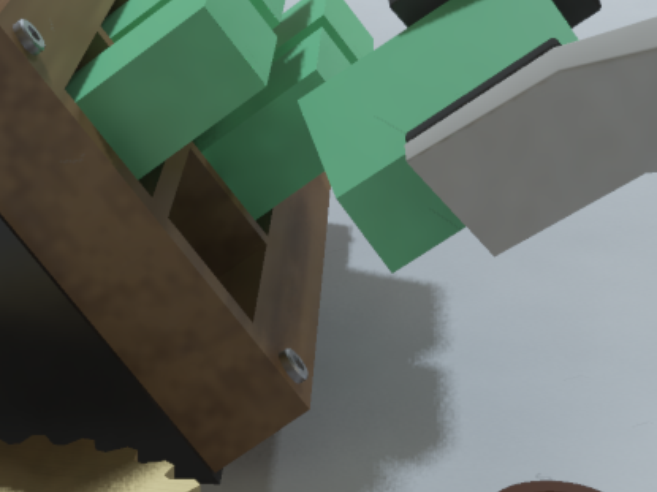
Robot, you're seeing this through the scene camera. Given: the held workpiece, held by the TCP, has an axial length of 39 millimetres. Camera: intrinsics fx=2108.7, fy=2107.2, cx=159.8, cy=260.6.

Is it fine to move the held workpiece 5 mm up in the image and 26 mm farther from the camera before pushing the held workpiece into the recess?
No. Swing the held workpiece's rear end 2° up in the image and 5° closer to the camera, pivoting on its leading end. Turn it 16° clockwise, as seen from its rear end. Then make that move, and guide it straight in.
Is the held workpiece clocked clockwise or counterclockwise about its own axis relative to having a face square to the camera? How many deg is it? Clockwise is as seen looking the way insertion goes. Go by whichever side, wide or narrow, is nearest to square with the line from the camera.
counterclockwise, 30°
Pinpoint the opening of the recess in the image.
(220,231)
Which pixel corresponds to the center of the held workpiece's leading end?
(343,184)
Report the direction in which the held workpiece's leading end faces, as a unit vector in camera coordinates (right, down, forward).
[-0.82, 0.53, 0.20]
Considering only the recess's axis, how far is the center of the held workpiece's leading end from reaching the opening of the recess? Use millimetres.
26 mm
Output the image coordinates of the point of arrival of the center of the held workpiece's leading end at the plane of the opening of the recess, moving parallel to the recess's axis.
(202,283)
